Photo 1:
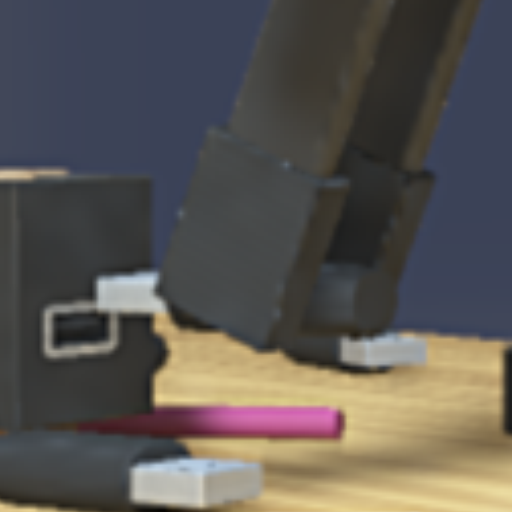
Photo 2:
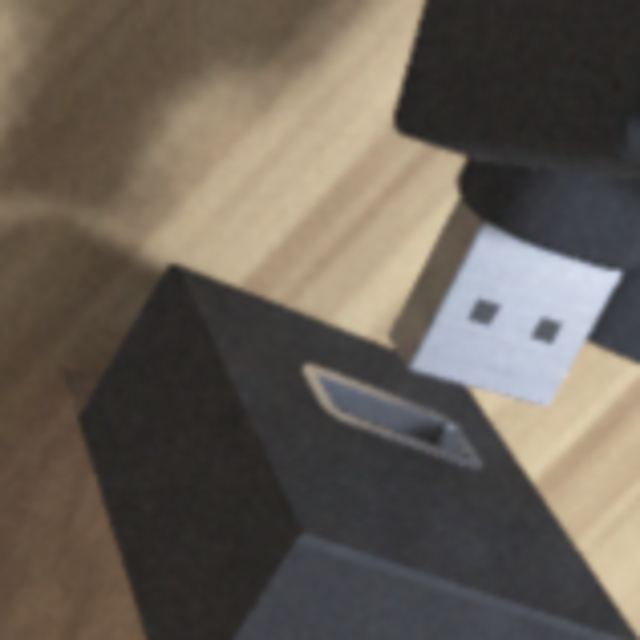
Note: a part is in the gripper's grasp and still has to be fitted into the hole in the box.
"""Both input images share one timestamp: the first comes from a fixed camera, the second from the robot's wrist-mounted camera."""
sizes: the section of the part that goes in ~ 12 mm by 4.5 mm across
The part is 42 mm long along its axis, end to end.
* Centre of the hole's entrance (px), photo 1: [80, 328]
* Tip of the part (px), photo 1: [122, 292]
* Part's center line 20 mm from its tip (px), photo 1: [240, 296]
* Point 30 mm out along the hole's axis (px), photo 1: [243, 337]
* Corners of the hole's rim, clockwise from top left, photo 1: [49, 313], [110, 308], [111, 343], [49, 349]
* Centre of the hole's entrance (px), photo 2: [392, 417]
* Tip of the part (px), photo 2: [467, 372]
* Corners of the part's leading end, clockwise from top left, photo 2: [384, 336], [523, 375], [549, 409], [406, 370]
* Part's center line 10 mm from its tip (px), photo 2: [530, 252]
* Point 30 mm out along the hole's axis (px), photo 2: [609, 78]
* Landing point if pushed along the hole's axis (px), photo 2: [412, 457]
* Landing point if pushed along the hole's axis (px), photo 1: [82, 290]
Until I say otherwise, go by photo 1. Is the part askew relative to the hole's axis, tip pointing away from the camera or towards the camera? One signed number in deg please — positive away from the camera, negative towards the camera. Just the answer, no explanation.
-6
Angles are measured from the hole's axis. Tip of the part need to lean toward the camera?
No
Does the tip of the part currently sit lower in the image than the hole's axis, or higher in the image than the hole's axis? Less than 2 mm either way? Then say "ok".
Higher
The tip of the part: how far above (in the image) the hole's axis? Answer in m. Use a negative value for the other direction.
0.0055
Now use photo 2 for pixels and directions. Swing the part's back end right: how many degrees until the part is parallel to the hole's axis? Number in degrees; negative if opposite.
5
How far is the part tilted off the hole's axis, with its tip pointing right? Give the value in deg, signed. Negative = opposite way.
5
